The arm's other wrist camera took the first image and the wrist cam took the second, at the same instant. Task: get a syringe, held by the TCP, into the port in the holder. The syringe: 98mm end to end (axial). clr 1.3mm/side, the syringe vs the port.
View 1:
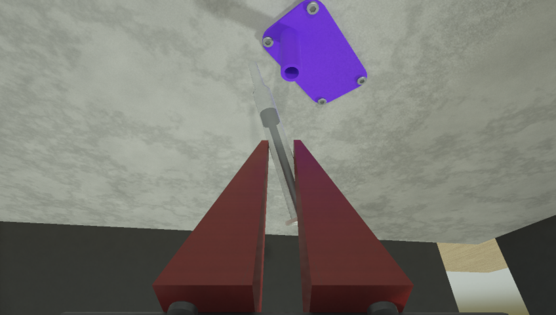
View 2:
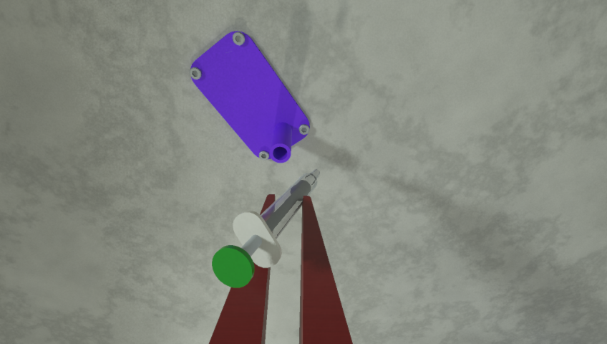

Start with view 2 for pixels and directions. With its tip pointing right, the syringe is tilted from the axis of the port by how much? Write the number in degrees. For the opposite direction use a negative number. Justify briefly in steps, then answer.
Tip at (316, 173)
50 mm back along its center line: (289, 203)
If it were straight, that would be at (322, 232)
The difference has a component of 33.5 px left
At about 2.47 px/mm, that's 33.5 / 2.47 = 13.6 mm
Its tail end leans asin(13.6 / 50) = 16° that way, so its tip points right
Answer: 16
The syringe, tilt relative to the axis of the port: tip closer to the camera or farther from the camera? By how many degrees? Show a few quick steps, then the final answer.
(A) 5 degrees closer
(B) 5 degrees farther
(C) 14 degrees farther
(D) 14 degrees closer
Tip at (316, 173)
50 mm back along its center line: (289, 203)
If it were straight, that would be at (322, 232)
The difference has a component of 24.4 px closer to the camera
At about 1.98 px/mm, that's 24.4 / 1.98 = 12.3 mm
Its tail end leans asin(12.3 / 50) = 14° that way, so its tip points farther from the camera
Answer: C
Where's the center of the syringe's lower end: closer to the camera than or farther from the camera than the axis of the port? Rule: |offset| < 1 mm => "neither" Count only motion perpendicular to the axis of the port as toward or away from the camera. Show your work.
View 2: tip at (316, 173), port at (280, 153)
View 1: tip at (252, 63), port at (291, 73)
Let g be the gap along the axis, d the offset away from view 2's camera, and s the offset to the right in view 2
s ≈ 20.0 mm
In view 2 it looks 8.2 mm out along the axis: 0.43 g + 0.89 d - 0.13 s = 8.2
In view 1 it looks -5.7 mm out along the axis: 0.62 g - 0.78 d = -5.7
Solving: g = 3.8 mm, d = 10.3 mm
Answer: Farther
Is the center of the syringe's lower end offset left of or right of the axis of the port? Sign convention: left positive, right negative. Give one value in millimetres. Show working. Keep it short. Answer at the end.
Tip at (316, 173), port at (280, 153)
Gap along the axis ≈ 3.8 mm
Pushed straight in, it lands at (315, 169)
Its miss has a component of 35.6 px right
Scale that way ≈ 1.78 px/mm
Offset = 35.6 / 1.78 = 20.0 mm
Answer: -20.0
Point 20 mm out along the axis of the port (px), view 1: (292, 98)
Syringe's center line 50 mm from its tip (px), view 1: (280, 150)
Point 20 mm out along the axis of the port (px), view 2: (278, 170)
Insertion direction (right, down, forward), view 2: [-0.02, -0.48, 0.87]
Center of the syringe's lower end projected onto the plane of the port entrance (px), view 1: (252, 59)
